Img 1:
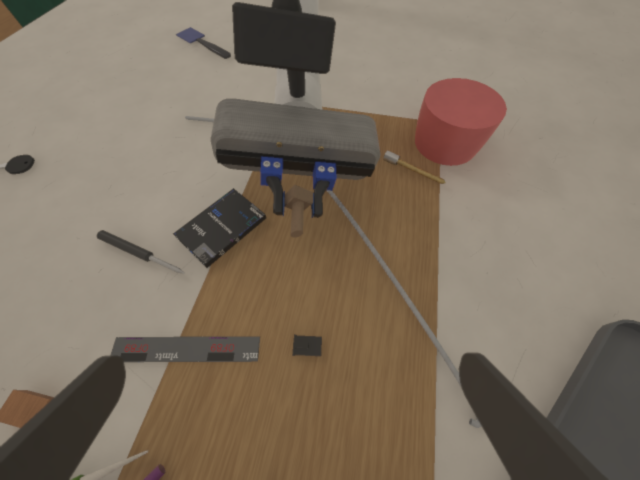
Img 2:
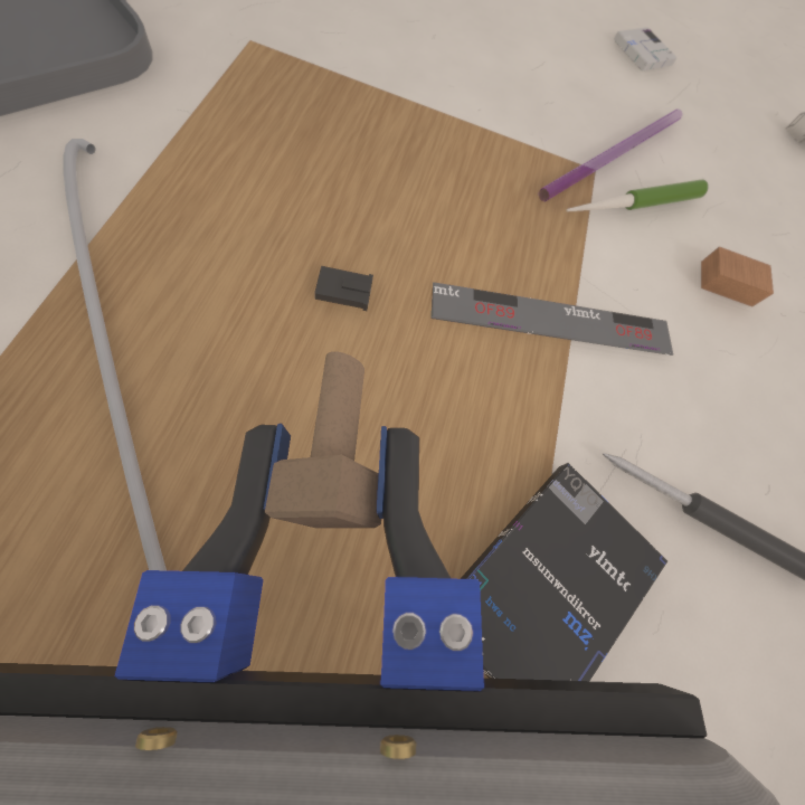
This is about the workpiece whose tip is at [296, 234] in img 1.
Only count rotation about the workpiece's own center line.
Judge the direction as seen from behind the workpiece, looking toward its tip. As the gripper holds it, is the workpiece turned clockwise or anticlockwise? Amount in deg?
25.3° anticlockwise
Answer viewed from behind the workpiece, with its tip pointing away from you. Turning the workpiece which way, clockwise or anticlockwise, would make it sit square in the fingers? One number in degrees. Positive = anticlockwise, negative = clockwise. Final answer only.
-25.3
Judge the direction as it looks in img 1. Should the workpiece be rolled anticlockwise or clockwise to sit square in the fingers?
anticlockwise
